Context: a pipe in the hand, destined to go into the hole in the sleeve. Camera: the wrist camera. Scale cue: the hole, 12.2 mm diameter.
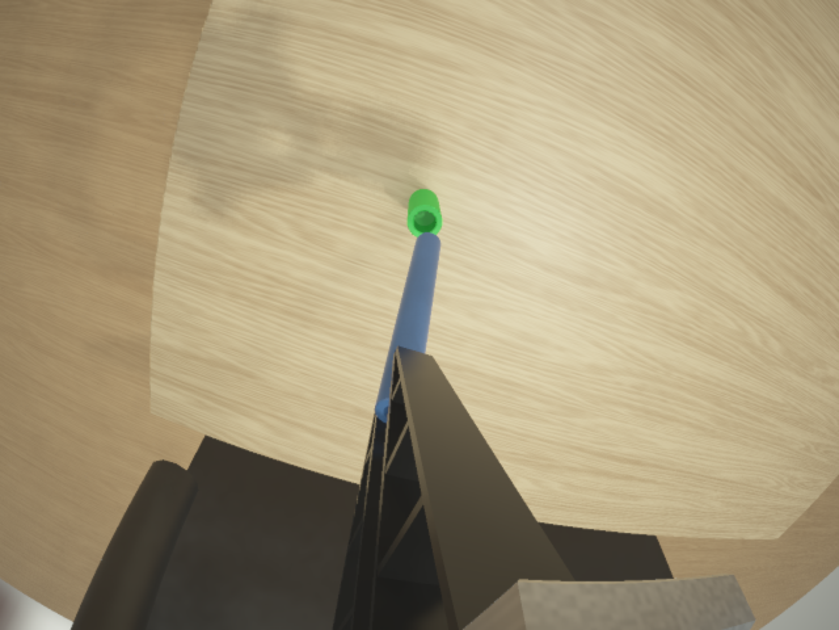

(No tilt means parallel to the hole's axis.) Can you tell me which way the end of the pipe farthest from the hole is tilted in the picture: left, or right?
Left

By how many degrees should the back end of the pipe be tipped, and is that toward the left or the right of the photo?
7°, toward the right.

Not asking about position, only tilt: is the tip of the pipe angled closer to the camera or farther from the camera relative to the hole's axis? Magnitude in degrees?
closer, 9 deg

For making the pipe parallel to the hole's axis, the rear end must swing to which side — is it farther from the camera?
no

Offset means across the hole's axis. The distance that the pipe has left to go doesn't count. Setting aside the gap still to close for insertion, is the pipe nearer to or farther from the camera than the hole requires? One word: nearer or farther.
farther

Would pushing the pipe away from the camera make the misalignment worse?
Yes

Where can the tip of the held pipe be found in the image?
x=428, y=243

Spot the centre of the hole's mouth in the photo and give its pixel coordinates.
x=424, y=222

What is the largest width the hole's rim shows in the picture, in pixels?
23 px

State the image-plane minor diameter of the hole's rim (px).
22 px

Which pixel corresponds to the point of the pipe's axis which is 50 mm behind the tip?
x=416, y=305

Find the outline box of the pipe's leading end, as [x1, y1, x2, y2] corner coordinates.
[415, 232, 441, 255]

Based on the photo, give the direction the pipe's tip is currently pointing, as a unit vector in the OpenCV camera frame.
[0.11, -0.59, 0.80]

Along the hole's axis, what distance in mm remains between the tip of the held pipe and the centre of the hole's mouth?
Unclear at this size: probably 24 to 49 mm. A closer look would help.

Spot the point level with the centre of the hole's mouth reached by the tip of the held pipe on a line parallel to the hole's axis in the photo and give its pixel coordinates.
x=427, y=226

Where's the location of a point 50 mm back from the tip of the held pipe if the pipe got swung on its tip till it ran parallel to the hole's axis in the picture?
x=431, y=287

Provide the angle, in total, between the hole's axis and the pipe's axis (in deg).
11 deg
